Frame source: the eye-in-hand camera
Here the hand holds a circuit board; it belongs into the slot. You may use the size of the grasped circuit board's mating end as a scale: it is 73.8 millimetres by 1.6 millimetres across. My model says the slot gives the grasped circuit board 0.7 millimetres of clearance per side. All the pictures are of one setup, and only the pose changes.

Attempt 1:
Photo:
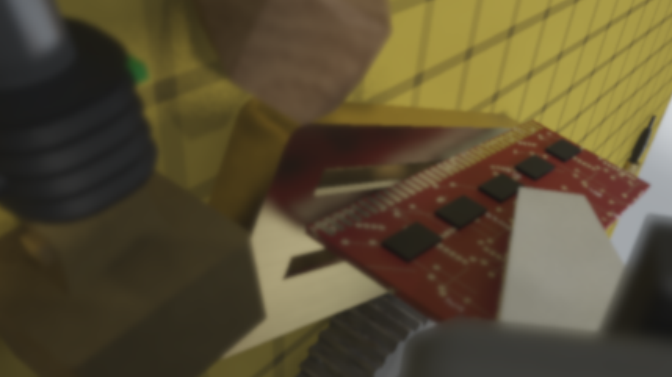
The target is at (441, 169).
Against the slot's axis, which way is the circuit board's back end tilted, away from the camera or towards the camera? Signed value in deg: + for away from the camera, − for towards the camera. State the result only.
-1

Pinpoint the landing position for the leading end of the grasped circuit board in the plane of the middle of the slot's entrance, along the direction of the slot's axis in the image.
(440, 161)

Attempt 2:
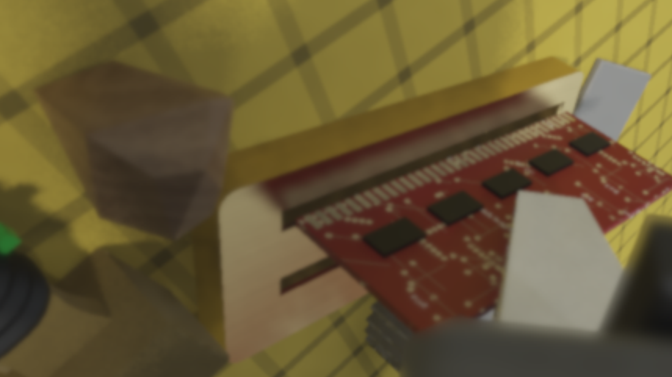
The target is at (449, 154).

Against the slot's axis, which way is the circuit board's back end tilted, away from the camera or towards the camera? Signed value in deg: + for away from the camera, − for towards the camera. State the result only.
-1

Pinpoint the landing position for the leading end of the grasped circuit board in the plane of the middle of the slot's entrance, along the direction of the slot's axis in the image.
(451, 153)

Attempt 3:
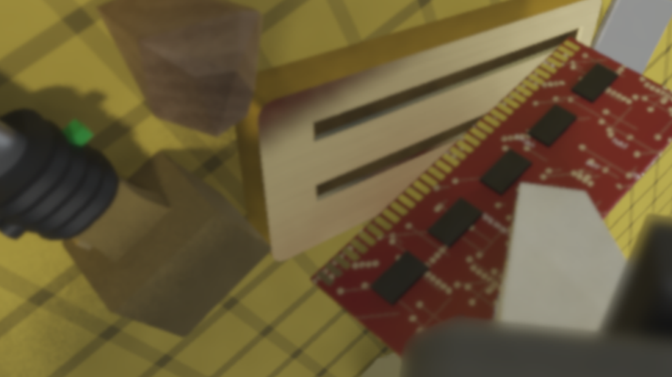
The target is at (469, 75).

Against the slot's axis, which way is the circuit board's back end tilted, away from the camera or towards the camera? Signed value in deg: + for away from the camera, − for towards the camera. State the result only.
4

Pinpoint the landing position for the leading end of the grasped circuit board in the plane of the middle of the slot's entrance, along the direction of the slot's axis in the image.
(408, 111)

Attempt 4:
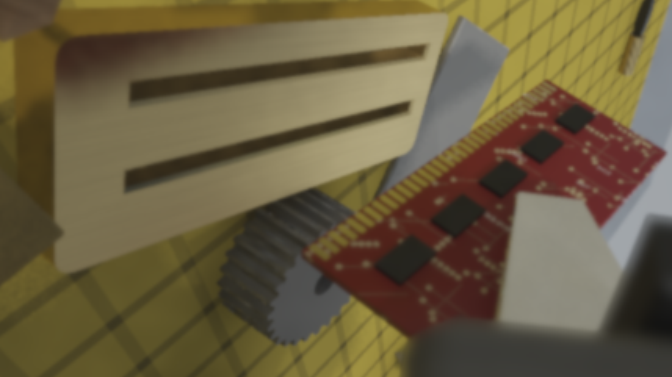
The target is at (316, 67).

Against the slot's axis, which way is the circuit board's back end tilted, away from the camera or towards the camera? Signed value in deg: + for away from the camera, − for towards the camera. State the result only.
2

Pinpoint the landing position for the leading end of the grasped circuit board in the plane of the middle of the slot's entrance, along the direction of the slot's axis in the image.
(333, 87)

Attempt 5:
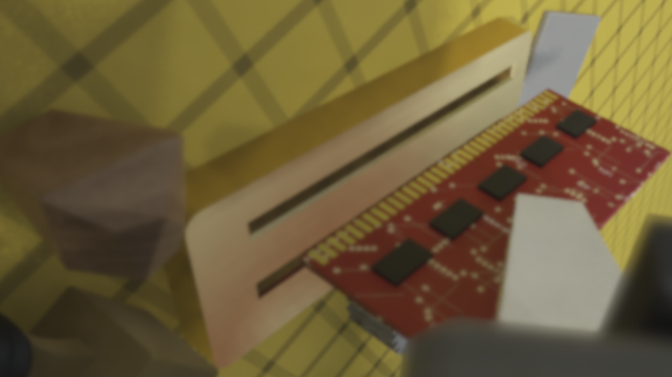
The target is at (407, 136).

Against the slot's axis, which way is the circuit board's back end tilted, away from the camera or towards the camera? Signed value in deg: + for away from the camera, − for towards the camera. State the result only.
0

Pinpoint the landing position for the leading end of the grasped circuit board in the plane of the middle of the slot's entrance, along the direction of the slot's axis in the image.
(407, 136)

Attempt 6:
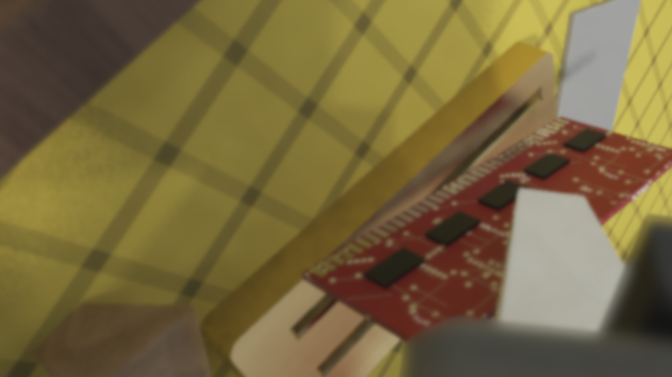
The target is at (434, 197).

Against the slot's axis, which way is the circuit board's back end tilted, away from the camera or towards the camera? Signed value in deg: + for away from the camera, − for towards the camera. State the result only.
-8

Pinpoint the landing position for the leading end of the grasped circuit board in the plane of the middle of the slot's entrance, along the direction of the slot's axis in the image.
(445, 180)

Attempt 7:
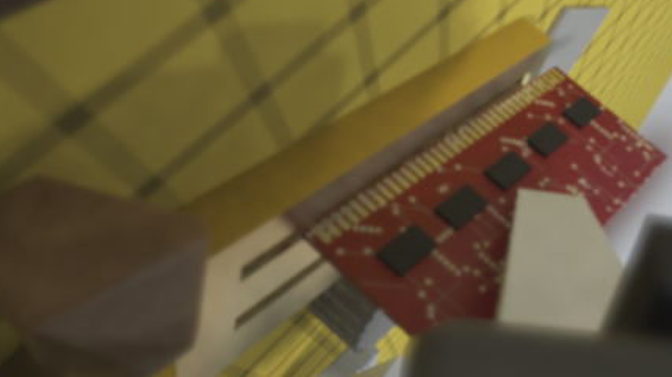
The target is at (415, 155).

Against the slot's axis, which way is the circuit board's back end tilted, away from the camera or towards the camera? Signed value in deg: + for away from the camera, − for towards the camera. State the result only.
-1

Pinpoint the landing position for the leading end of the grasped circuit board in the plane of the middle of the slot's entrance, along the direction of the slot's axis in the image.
(449, 131)

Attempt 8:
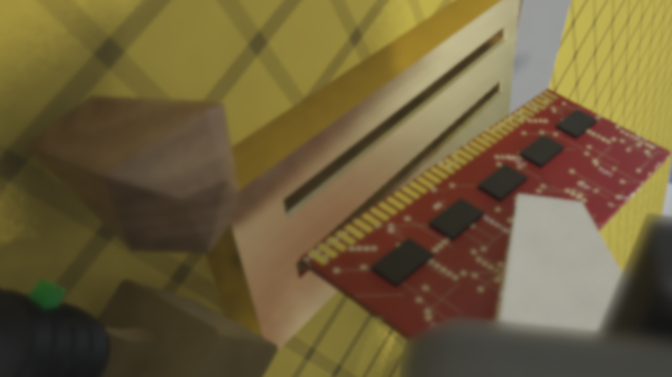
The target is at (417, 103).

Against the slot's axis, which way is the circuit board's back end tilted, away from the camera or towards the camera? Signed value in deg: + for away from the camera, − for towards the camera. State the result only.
-2

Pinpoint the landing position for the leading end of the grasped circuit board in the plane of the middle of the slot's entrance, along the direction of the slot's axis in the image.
(398, 139)
